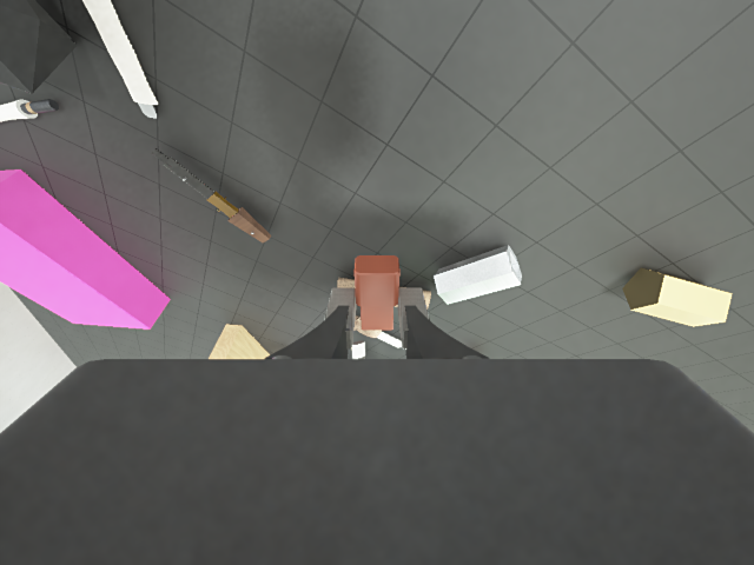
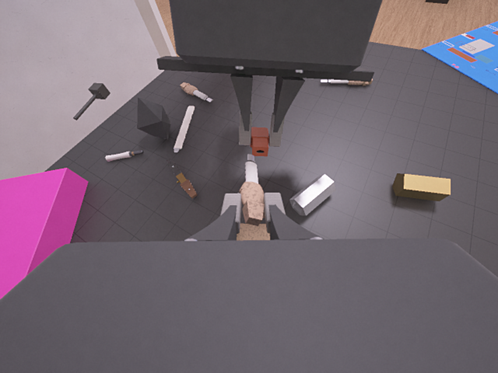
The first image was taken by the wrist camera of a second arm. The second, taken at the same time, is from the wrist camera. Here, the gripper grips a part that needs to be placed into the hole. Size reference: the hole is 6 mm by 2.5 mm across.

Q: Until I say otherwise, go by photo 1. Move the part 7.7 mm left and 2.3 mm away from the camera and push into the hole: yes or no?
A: No. That move goes the wrong way. Tilt the part's tail end 4° away from the camera, pivoting on its tip. Twist it 17° counterclockwise, as seen from its tail end. Shift the part 7.7 mm right and 2.3 mm away from the camera. Then guide it straight in.

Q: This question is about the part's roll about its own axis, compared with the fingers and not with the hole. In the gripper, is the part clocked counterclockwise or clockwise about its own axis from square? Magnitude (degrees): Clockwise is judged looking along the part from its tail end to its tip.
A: Unclear from this view: probably between 26° clockwise and 2° counterclockwise. A closer look or another angle would help.
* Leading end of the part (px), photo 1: (358, 342)
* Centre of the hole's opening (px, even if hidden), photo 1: (376, 321)
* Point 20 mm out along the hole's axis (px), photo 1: (376, 355)
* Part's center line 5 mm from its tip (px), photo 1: (358, 351)
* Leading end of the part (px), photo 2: (250, 155)
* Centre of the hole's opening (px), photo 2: (260, 151)
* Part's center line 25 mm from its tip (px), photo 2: (251, 177)
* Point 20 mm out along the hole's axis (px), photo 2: (261, 168)
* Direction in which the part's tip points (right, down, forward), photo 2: [-0.02, -0.66, 0.75]
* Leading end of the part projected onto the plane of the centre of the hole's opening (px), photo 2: (250, 148)
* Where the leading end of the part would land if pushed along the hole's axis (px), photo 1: (357, 326)
